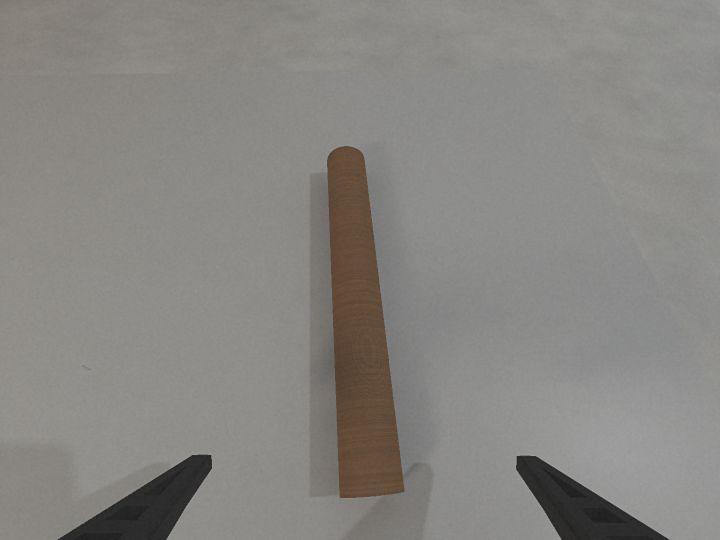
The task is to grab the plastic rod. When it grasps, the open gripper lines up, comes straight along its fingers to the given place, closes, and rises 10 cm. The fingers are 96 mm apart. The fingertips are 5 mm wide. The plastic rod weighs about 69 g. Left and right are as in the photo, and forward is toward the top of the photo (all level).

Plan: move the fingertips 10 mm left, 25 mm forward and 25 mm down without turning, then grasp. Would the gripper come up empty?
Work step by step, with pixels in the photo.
Open fingertips: (223, 394) and (453, 395)
Their height above the table: 12 mm
Way in: clear.
The fingers overlap it by 16 mm from their tips.
Width at the pads: 22 mm
Once gripped, the pads press on it head-on.
Weight: about 69 g
Center of mass: (355, 283)
The pads can hold that.
Answer: No.

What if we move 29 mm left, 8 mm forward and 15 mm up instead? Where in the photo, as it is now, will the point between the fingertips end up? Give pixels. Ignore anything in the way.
(262, 430)

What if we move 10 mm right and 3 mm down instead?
(393, 462)

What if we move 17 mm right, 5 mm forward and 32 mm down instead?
(404, 450)

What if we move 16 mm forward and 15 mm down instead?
(363, 415)
